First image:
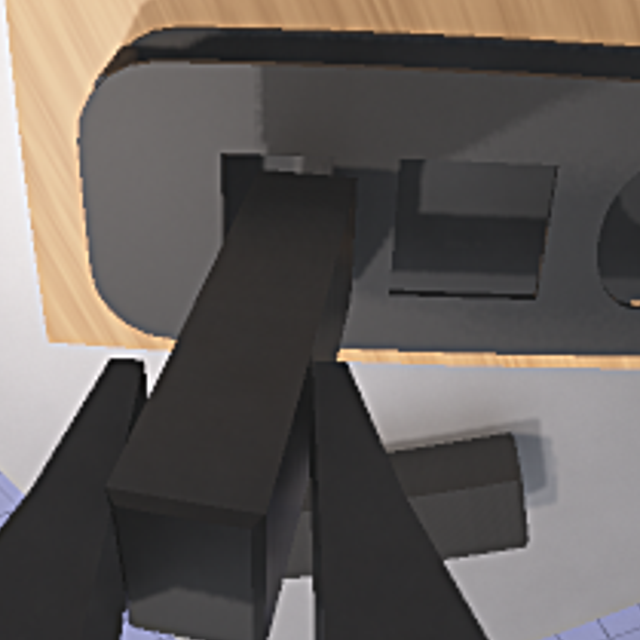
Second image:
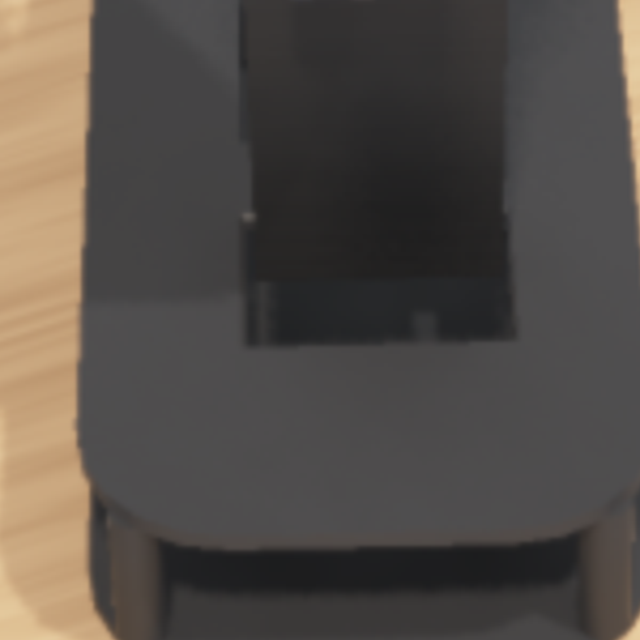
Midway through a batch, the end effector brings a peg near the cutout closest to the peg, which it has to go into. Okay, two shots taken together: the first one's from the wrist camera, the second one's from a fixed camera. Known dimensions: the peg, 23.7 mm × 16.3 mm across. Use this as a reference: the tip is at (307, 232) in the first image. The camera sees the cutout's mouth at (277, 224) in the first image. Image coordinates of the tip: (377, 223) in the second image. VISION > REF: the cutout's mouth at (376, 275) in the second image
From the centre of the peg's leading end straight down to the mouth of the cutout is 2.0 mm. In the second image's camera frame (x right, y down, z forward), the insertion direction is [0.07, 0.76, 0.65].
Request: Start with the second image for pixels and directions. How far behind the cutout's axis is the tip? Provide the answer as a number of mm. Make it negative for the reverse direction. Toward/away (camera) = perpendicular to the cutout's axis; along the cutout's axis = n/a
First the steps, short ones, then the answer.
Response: The second image: tip at (377, 223), cutout at (376, 275)
The first image: tip at (307, 232), cutout at (277, 224)
Let g be the gap along the axis, d the offset away from the second image's camera, and s the offset to the right in the second image
s ≈ 0.1 mm
In the second image it looks 5.1 mm out along the axis: 0.73 g + 0.68 d = 5.1
In the first image it looks 5.3 mm across the axis (right is positive): 0.99 d + 0.13 s = 5.3
Solving: g = 2.0 mm, d = 5.3 mm
Answer: 5.3
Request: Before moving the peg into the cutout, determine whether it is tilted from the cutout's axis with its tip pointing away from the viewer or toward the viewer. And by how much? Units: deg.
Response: away, 7°
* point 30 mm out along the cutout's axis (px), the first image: (260, 326)
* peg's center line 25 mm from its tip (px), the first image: (279, 316)
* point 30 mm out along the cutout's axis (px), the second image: (371, 40)
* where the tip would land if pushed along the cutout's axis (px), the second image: (377, 238)
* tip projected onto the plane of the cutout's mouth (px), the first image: (308, 227)
